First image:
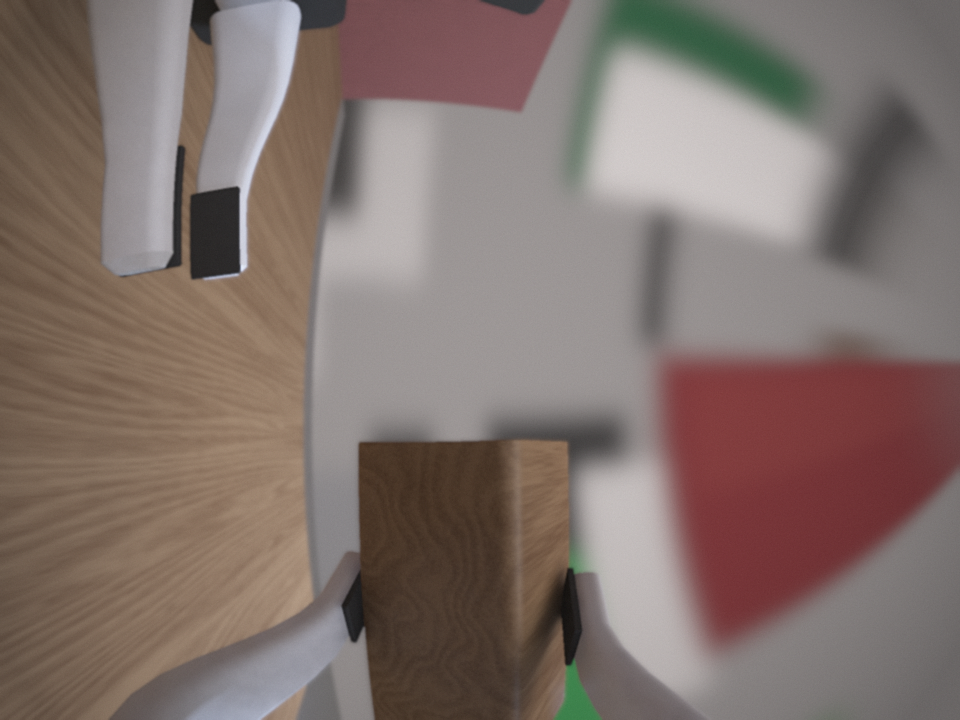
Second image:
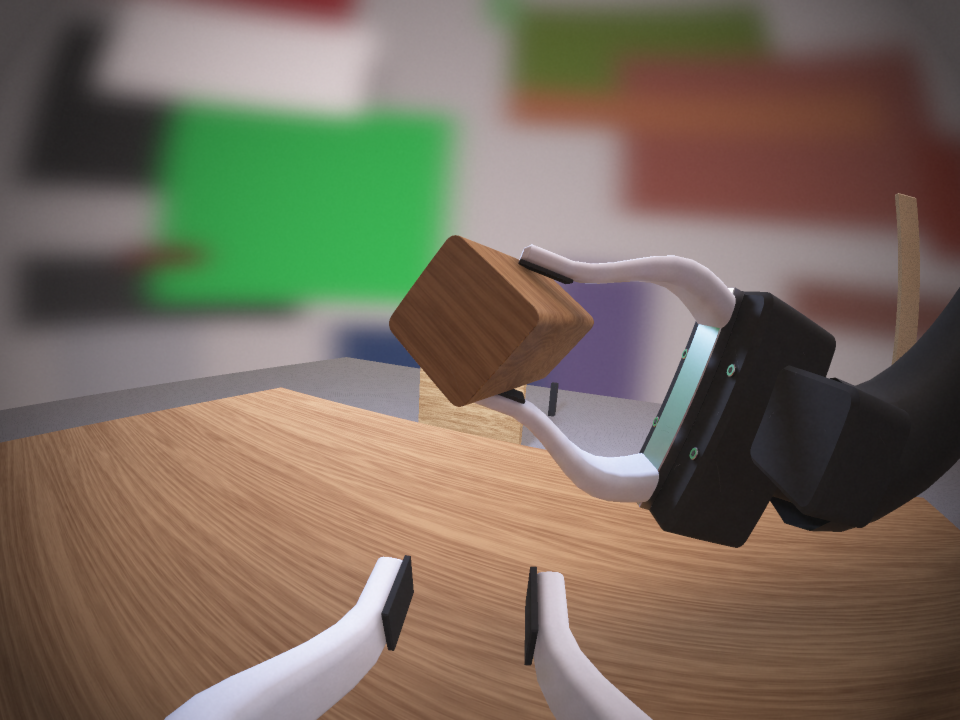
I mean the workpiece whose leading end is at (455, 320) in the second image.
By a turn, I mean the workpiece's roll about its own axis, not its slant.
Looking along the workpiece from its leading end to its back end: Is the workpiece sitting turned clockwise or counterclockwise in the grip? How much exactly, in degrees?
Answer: clockwise, 22 degrees
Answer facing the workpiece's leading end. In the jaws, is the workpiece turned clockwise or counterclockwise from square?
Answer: clockwise
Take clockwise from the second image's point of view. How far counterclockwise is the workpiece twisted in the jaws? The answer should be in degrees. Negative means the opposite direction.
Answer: -22
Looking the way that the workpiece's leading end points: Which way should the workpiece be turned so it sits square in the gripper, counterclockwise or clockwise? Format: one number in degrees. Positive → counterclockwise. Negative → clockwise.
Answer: -22
